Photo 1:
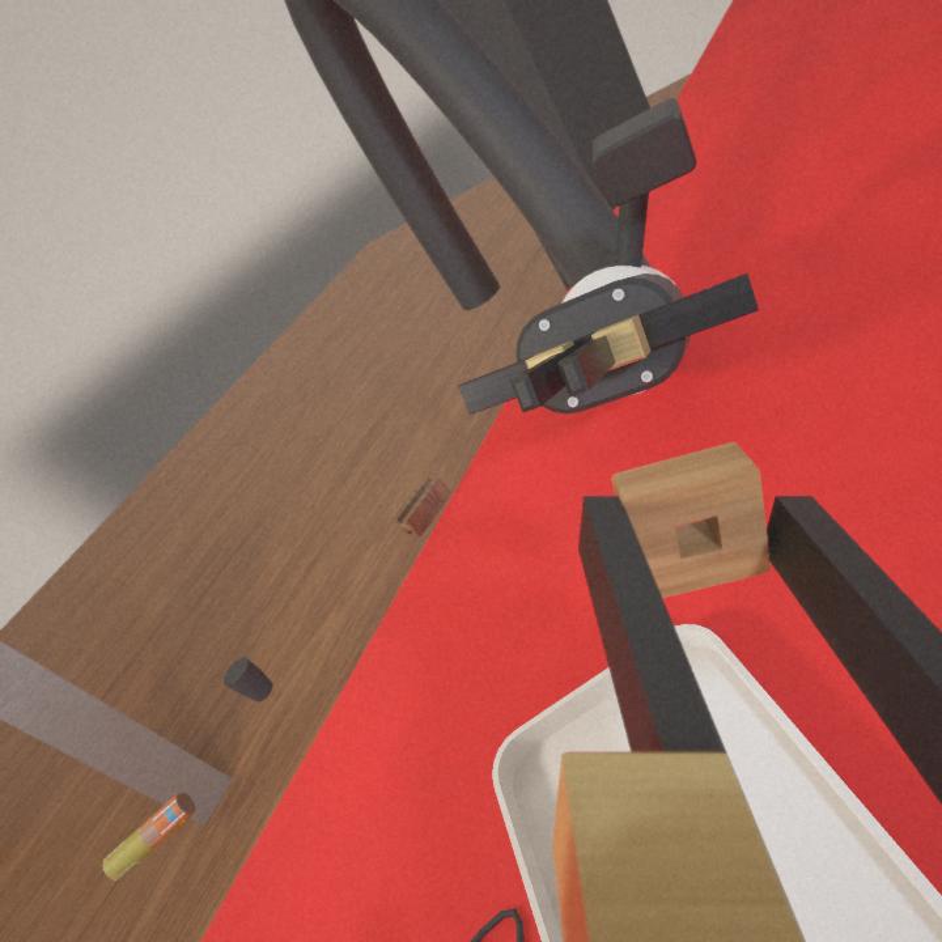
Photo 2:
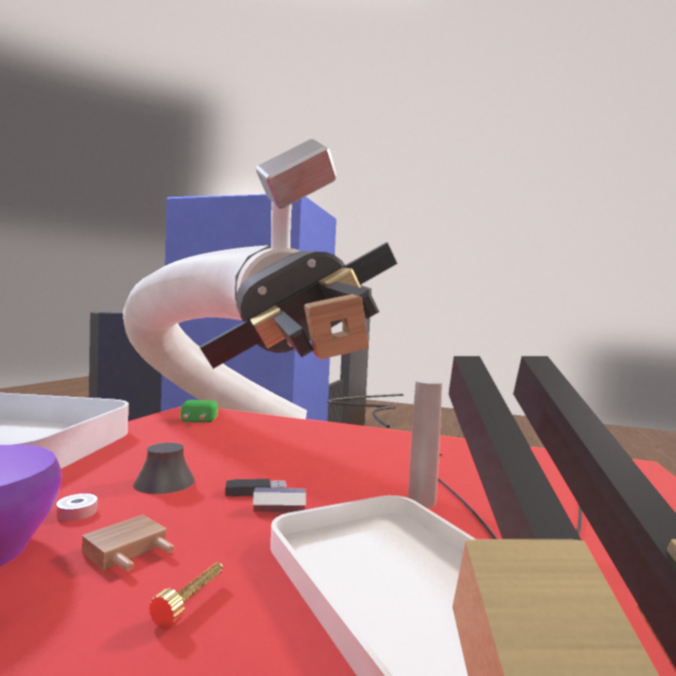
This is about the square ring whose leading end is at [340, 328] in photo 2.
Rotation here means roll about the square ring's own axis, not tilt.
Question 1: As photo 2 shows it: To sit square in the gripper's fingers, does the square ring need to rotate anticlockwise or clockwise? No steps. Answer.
anticlockwise

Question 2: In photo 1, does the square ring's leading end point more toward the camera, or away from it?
away

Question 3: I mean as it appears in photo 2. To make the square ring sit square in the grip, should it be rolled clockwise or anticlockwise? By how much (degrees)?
17.6° anticlockwise
